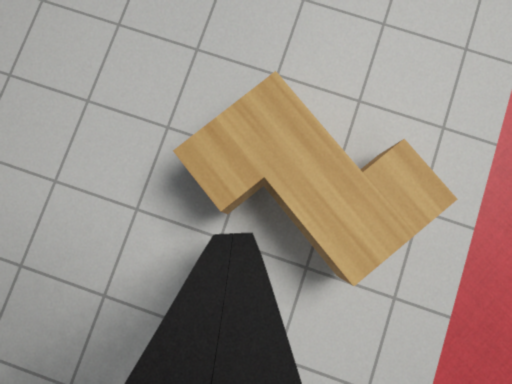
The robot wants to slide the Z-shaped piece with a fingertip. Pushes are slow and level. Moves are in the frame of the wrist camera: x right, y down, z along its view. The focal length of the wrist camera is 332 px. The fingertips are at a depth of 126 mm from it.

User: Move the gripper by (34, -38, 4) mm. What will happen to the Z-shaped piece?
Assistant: It slides, and turns clockwise by about 20° (seen from above).

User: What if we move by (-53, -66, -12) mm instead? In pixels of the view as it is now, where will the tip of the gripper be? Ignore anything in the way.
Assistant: (78, 53)

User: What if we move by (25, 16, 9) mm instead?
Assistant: (298, 276)
